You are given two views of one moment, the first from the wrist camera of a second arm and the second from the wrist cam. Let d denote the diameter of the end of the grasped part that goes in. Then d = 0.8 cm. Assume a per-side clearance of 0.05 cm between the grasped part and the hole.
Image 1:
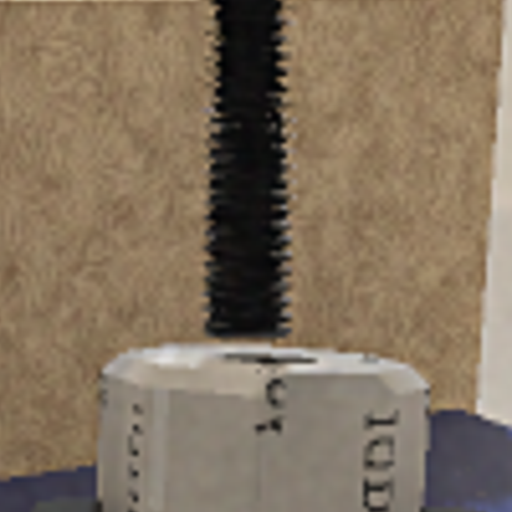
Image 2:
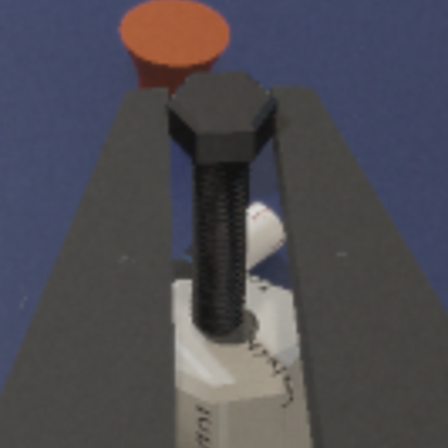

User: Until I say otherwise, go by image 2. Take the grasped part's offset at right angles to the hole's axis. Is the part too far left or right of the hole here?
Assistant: left
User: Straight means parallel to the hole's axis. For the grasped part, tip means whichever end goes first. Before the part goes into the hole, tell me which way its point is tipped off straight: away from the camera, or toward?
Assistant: Away
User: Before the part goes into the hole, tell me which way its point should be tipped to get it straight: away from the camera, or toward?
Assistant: Toward
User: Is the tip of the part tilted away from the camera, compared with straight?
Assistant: Yes
